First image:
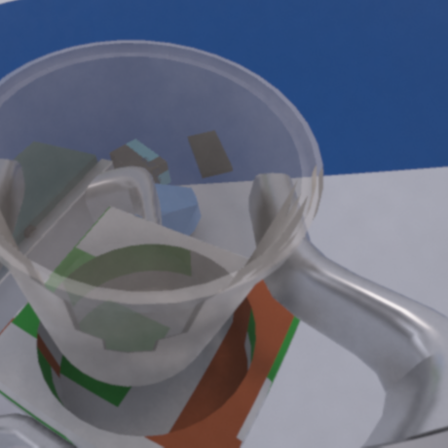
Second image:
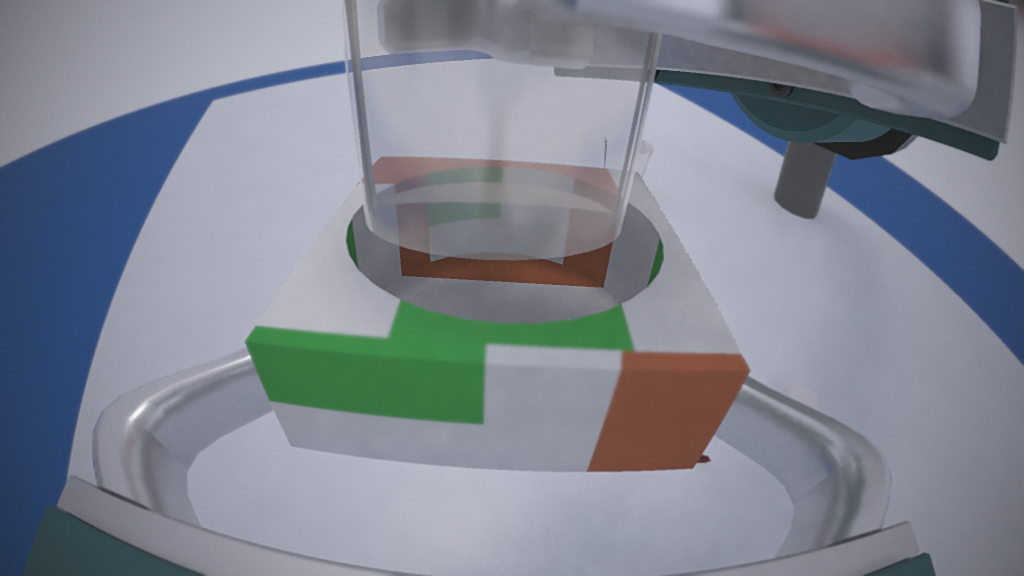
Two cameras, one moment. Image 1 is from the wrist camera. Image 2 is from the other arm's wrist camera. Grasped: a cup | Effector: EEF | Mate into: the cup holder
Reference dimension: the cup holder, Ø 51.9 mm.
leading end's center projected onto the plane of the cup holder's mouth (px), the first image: x=132, y=315
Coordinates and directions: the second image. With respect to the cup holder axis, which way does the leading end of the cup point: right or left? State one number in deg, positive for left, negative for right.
-0.7
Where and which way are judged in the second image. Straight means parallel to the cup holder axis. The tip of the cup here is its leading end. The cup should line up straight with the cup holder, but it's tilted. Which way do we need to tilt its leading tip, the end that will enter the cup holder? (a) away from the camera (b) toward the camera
a
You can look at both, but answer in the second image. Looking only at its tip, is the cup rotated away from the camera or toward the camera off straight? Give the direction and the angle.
Toward the camera, 10.1°
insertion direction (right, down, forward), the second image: [-0.06, 0.81, 0.58]
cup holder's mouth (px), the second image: x=506, y=221
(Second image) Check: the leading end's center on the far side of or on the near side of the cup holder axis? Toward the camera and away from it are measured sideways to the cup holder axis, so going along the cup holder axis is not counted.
near side
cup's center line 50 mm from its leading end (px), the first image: x=139, y=151
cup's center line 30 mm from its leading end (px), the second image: x=502, y=12
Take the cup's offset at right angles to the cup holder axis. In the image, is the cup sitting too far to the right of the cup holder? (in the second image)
No
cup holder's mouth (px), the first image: x=143, y=329
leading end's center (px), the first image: x=130, y=308
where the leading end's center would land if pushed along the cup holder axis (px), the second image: x=493, y=233
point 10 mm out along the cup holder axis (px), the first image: x=138, y=308
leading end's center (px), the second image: x=494, y=213
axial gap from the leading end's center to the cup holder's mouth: 3 mm
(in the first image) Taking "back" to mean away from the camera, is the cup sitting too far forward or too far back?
too far back
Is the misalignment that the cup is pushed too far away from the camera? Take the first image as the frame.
Yes
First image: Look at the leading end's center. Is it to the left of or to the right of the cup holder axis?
left
